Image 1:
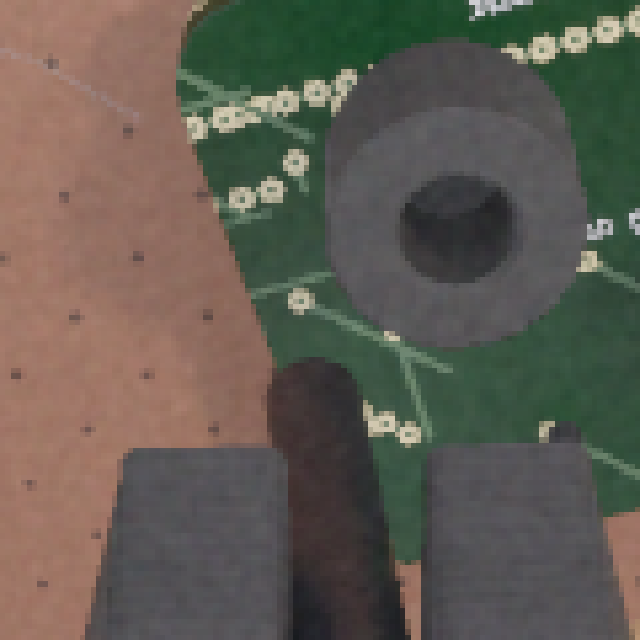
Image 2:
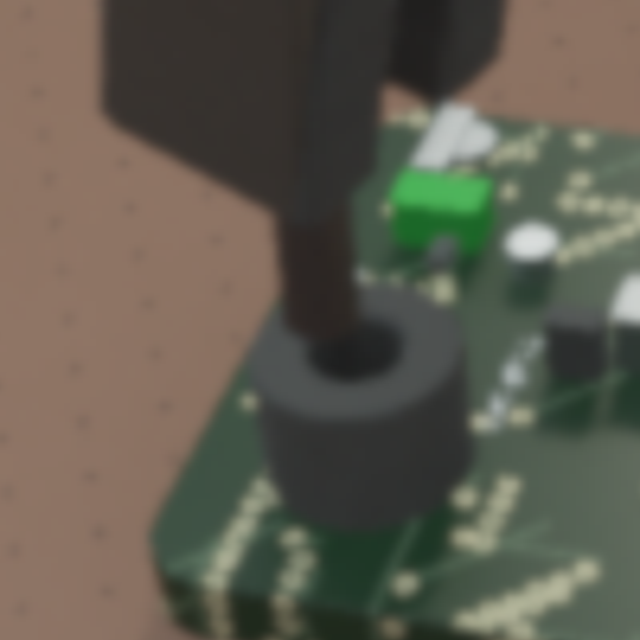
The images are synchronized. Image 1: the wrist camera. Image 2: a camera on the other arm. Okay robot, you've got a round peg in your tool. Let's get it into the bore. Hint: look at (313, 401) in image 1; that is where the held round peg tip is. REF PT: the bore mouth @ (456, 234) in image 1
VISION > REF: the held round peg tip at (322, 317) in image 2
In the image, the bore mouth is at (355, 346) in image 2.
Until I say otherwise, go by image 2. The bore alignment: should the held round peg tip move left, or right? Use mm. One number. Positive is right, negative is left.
2.5

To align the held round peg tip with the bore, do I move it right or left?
Right

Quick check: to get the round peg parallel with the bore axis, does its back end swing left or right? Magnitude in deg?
Left, 2°

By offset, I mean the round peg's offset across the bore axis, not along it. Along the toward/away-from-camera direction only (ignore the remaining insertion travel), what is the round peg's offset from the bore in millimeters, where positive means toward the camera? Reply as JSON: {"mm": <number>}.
{"mm": 12.1}

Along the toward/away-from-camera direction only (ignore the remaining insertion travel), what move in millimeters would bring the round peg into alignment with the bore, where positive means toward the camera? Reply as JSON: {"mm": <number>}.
{"mm": -12.1}
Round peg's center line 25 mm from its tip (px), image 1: (345, 602)
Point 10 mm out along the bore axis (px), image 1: (463, 297)
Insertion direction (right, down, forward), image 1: [-0.02, -0.59, 0.81]
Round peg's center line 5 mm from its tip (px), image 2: (317, 269)
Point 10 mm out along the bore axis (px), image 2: (343, 261)
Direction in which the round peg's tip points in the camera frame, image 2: [-0.02, 0.69, 0.72]
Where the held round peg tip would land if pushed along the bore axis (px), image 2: (339, 438)
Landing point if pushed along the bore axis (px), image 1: (314, 308)
